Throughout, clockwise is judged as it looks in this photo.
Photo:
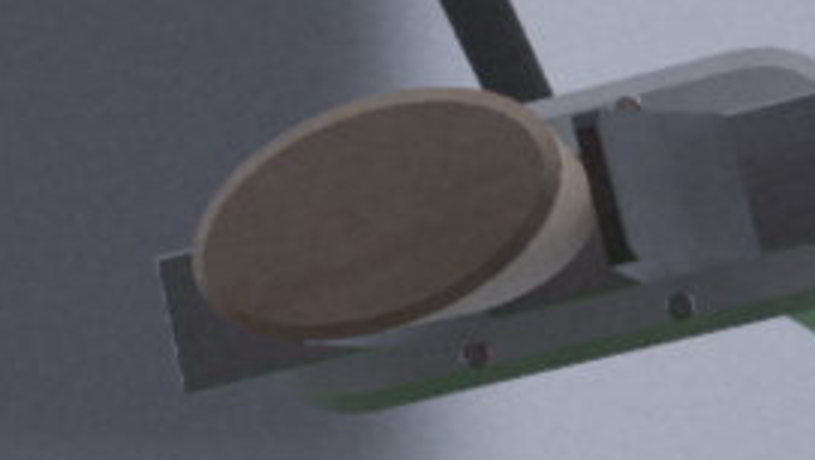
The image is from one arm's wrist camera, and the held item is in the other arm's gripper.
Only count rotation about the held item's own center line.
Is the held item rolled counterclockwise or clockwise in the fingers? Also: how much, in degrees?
Counterclockwise, 6.3 degrees
